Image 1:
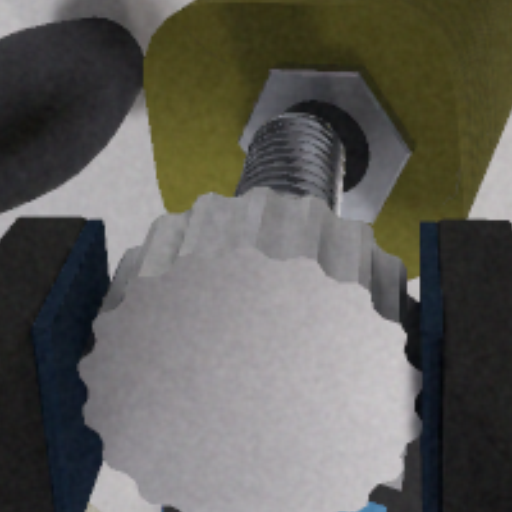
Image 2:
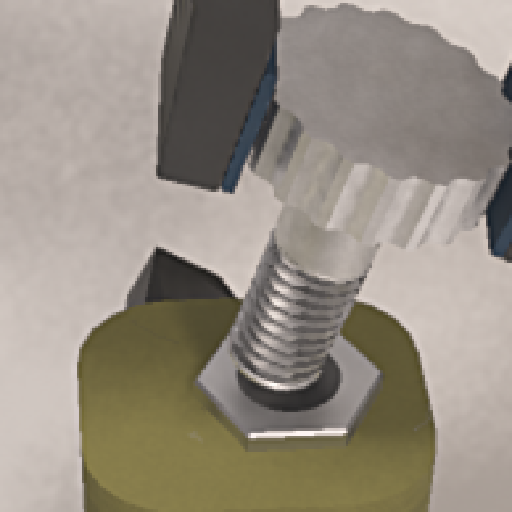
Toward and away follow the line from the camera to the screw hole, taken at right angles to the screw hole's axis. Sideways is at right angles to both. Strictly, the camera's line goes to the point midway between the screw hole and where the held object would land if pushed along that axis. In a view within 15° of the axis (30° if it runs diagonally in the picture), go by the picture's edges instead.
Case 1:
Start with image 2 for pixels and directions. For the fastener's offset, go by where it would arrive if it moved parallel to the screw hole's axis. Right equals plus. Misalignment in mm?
-2.0 mm
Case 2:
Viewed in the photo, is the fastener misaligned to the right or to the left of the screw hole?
Left
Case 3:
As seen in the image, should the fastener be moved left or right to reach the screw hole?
Right
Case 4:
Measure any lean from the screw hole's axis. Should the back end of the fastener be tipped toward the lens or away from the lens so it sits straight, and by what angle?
Away from the lens, 2°
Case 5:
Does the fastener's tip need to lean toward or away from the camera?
It needs to lean toward the camera.
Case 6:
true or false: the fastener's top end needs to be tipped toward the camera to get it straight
false
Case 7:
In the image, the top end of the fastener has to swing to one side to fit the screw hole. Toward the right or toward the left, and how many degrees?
Toward the left, 16°
